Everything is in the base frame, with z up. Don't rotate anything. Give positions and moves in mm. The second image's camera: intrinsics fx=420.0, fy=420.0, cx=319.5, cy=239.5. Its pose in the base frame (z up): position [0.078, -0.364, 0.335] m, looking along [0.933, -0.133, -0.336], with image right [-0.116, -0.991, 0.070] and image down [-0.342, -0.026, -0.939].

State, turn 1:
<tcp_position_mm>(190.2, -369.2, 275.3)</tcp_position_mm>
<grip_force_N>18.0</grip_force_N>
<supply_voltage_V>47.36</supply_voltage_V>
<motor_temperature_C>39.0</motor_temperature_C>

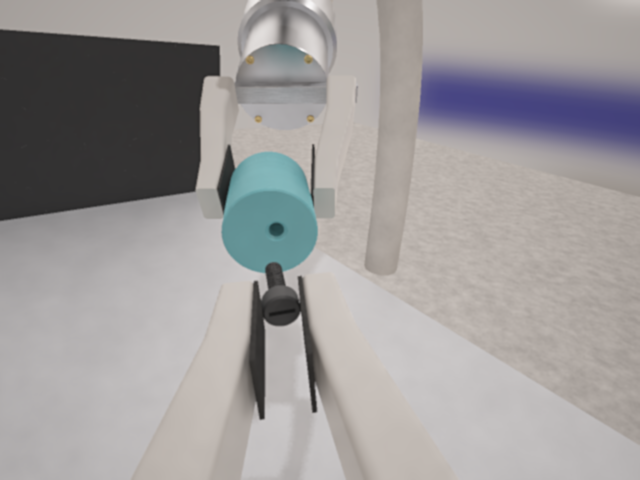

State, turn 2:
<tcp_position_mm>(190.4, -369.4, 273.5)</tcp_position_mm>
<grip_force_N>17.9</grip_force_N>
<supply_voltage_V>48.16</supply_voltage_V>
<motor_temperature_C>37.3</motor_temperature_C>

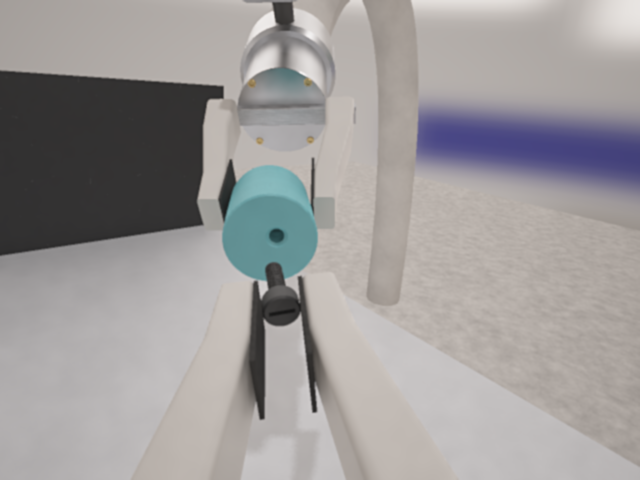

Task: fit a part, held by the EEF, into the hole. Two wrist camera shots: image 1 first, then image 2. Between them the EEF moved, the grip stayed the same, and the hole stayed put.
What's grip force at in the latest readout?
17.9 N
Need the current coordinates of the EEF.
(190.4, -369.4, 273.5)
